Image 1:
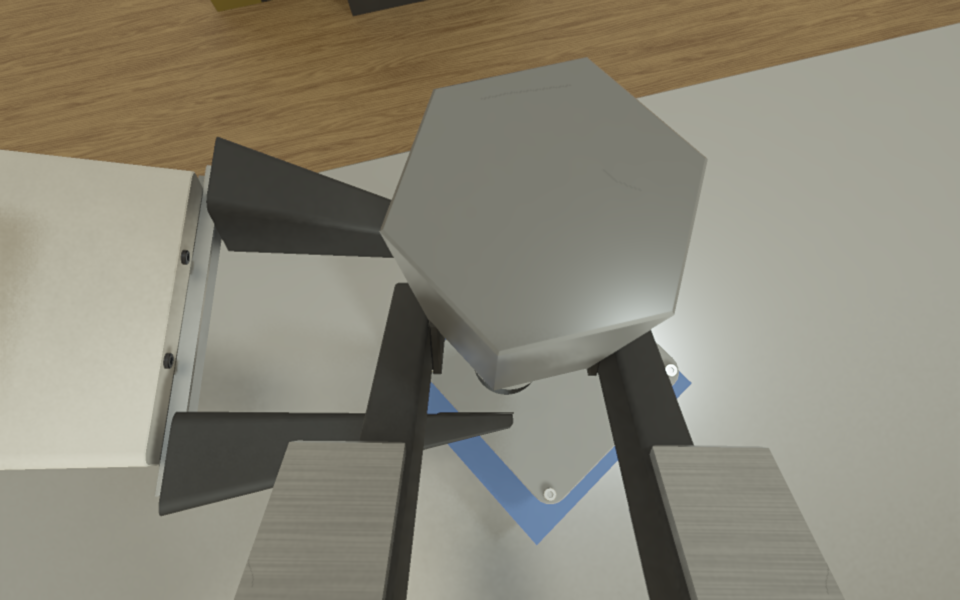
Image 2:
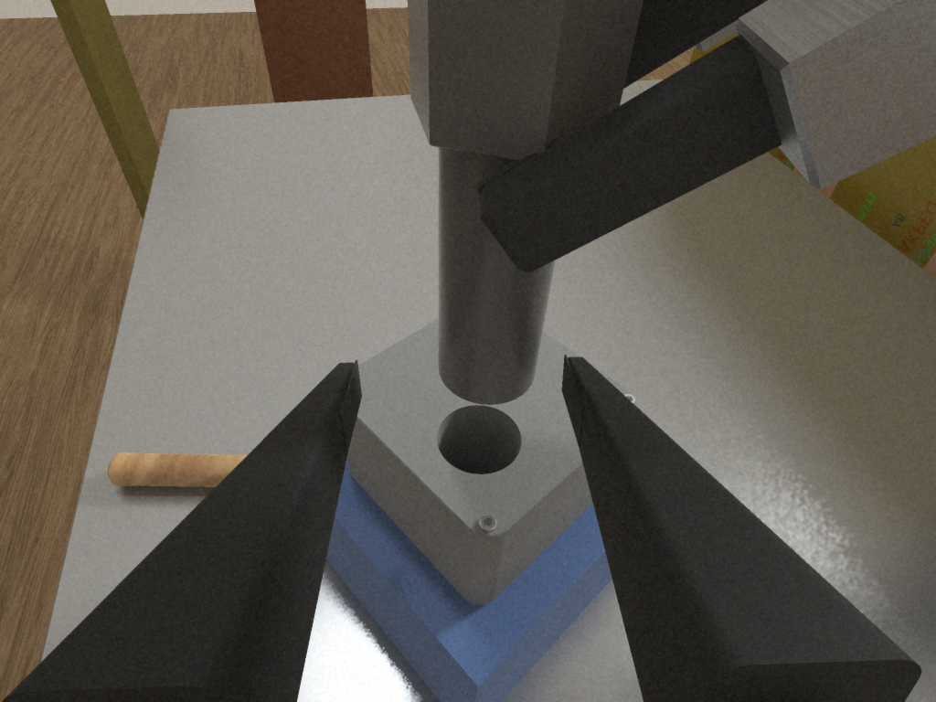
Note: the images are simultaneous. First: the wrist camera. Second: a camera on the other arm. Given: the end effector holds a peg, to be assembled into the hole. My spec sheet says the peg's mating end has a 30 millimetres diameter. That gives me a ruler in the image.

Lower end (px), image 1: (508, 350)
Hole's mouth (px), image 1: (505, 361)
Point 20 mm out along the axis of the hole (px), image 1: (507, 355)
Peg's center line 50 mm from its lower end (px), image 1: (514, 324)
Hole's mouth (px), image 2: (479, 437)
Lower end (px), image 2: (487, 367)
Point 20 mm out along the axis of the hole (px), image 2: (482, 401)
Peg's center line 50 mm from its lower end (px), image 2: (499, 229)
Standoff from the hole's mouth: 37.8 mm
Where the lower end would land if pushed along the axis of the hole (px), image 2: (480, 439)
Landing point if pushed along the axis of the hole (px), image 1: (504, 362)

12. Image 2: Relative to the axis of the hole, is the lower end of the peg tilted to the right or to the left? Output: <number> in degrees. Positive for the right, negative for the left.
0

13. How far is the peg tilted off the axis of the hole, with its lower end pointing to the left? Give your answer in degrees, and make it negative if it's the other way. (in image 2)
0

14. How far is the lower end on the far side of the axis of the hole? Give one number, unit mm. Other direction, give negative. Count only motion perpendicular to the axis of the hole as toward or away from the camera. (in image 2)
-0.7

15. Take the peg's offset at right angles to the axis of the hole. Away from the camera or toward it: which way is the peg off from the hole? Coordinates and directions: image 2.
toward
